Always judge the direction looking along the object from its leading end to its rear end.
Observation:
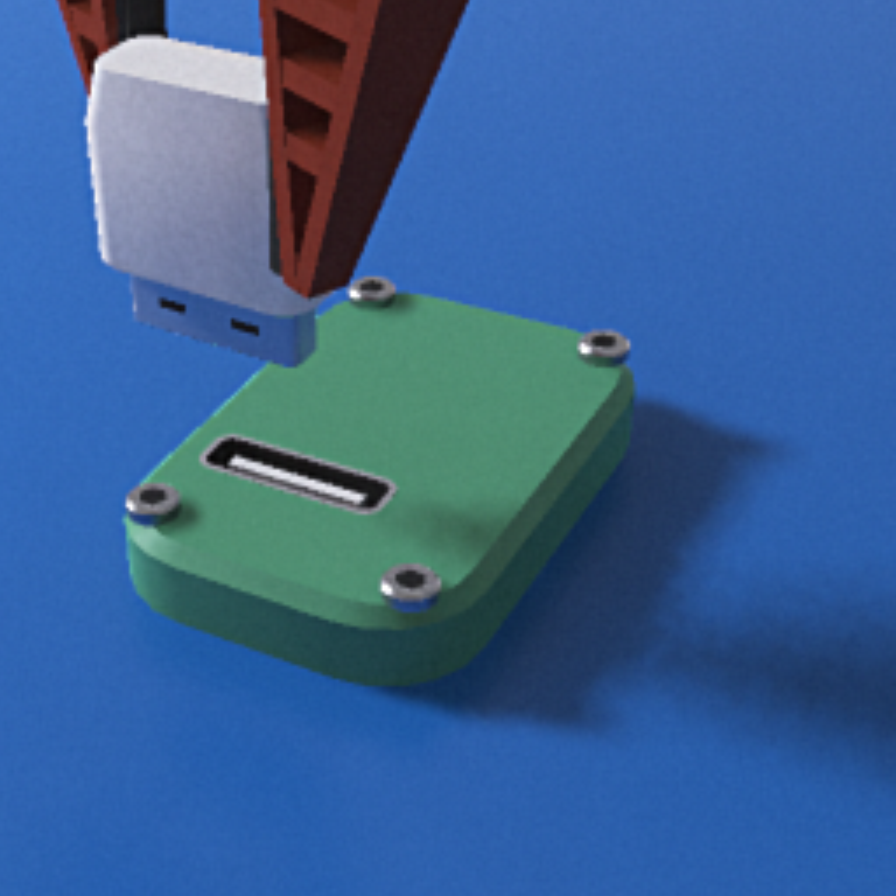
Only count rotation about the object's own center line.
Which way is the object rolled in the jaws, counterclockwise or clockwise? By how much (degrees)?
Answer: 24.4° clockwise
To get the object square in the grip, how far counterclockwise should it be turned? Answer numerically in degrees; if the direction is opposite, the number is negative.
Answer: 24.4
